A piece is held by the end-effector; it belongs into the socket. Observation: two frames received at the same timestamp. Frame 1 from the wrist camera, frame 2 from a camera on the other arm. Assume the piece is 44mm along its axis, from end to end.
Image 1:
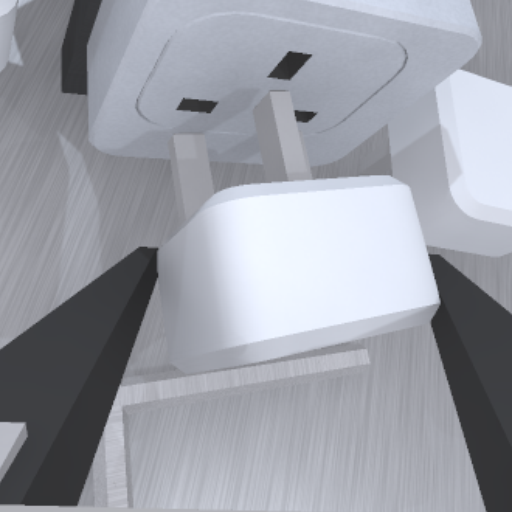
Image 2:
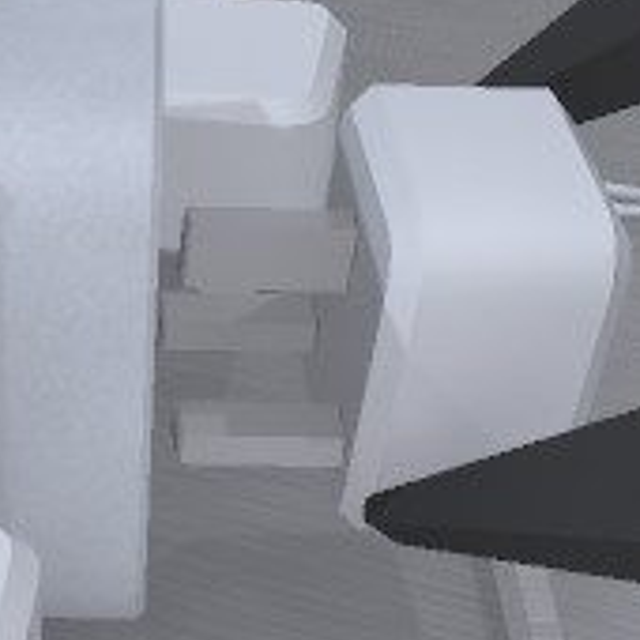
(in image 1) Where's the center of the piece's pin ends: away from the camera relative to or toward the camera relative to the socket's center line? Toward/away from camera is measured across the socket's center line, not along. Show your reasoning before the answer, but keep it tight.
Image 1: leading end at (254, 115), socket at (270, 87)
Image 2: leading end at (174, 305), socket at (155, 248)
Let g be the gap along the axis, d the offset away from image 1's camera, and s the offset to the right in image 1
s ≈ -3.8 mm
In image 1 it looks 4.8 mm out along the axis: 0.87 g + 0.49 d + 0.01 s = 4.8
In image 2 it looks 2.4 mm out along the axis: 1.0 g - 0.01 d - 0.01 s = 2.4
Solving: g = 2.4 mm, d = 5.6 mm
=> away
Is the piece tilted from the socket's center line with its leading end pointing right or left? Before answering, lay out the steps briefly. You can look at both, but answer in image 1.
Leading end at (254, 115)
30 mm back along its center line: (285, 270)
If it were straight, that would be at (276, 269)
The difference has a component of 8.6 px right
At about 5.71 px/mm, that's 8.6 / 5.71 = 1.5 mm
Its back end leans asin(1.5 / 30) = 3° that way, so its leading end points left
=> left
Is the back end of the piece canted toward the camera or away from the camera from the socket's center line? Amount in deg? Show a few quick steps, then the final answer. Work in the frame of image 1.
Leading end at (254, 115)
30 mm back along its center line: (285, 270)
If it were straight, that would be at (276, 269)
The difference has a component of 3.3 px away from the camera
At about 1.19 px/mm, that's 3.3 / 1.19 = 2.8 mm
Its back end leans asin(2.8 / 30) = 5° that way, so its leading end points toward the camera
=> away, 5°
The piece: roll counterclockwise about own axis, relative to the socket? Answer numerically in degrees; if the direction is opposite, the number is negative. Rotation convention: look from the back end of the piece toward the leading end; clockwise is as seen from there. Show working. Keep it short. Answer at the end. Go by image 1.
Across its leading end, its midline runs from (183, 116) to (317, 114)
Matched to the socket, that would run from (184, 114) to (316, 116)
So it's rolled about 3° counterclockwise
=> 3
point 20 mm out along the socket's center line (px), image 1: (286, 188)
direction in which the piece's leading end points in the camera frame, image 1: [-0.20, -0.94, 0.29]
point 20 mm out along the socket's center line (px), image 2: (337, 251)
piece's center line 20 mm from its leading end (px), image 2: (350, 309)
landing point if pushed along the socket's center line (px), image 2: (153, 304)
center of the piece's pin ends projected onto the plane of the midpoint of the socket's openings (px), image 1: (253, 104)
